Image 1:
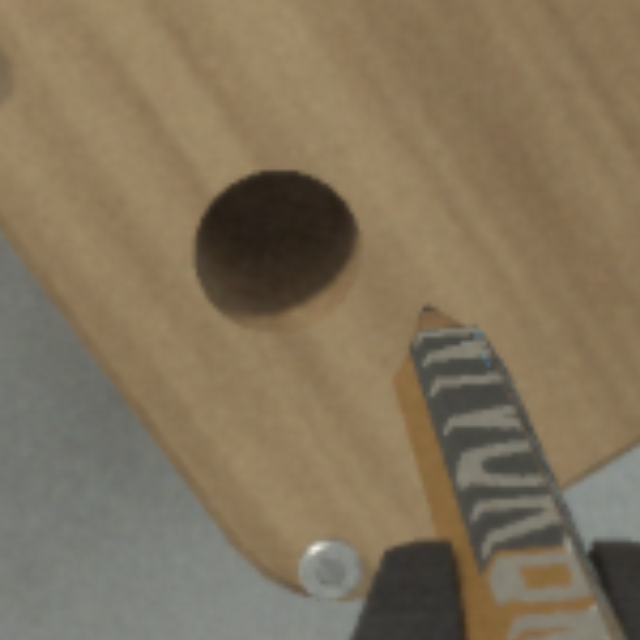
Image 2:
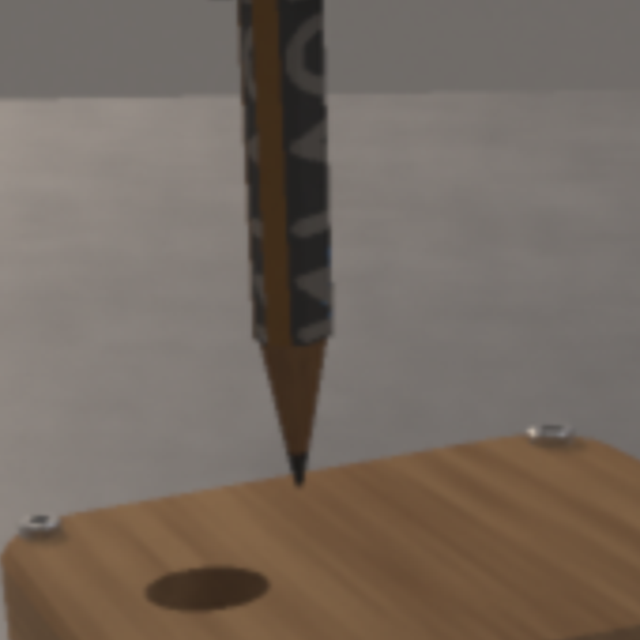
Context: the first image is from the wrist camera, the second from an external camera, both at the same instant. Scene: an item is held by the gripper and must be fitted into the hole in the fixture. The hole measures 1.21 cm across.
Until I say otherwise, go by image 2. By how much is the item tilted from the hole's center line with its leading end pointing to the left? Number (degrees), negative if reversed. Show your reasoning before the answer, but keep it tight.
Leading end at (299, 486)
30 mm back along its center line: (285, 154)
If it were straight, that would be at (285, 154)
The difference has a component of 0.0 px to the right
At about 11.82 px/mm, that's 0.0 / 11.82 = 0.0 mm
Its tail end leans asin(0.0 / 30) = 0° that way
=> 0
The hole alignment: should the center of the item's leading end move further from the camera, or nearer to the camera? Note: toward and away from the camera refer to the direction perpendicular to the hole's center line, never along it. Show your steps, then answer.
Image 2: leading end at (299, 486), hole at (207, 588)
Image 1: leading end at (427, 310), hole at (277, 252)
Let g be the gap along the axis, d the offset away from image 2's camera, and s the offset to the right in image 2
s ≈ 9.0 mm
In image 2 it looks 8.8 mm out along the axis: 0.94 g + 0.35 d - 0.01 s = 8.8
In image 1 it looks 5.6 mm out along the axis: 0.27 g - 0.96 d - 0.1 s = 5.6
Solving: g = 10.8 mm, d = -3.7 mm
=> Further
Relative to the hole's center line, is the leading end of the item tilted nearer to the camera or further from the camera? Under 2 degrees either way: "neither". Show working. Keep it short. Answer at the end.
If it were straight, the item would be seen about 72° from end-on
It's seen about 72° from end-on
Its tail end leans 72 - 72 = 0°
=> neither
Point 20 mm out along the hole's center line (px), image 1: (291, 336)
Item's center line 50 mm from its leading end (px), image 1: (535, 613)
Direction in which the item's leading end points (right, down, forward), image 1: [0.02, -0.42, 0.91]
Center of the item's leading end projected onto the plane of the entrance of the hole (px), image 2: (303, 596)
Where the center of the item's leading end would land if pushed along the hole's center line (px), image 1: (411, 266)
